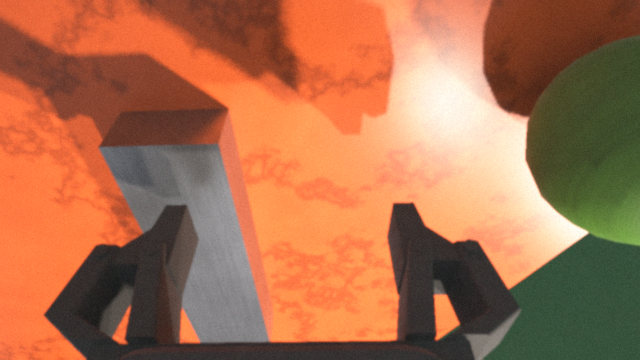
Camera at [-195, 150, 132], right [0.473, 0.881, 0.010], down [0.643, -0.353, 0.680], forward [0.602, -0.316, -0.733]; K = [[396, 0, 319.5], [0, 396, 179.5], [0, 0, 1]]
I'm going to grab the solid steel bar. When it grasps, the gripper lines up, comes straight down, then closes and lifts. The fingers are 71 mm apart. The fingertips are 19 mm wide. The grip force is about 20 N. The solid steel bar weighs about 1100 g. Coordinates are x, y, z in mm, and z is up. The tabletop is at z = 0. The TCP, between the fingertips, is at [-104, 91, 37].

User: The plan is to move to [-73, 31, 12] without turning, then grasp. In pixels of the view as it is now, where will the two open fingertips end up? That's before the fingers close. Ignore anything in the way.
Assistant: [152, 257] and [294, 256]

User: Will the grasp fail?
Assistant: No.
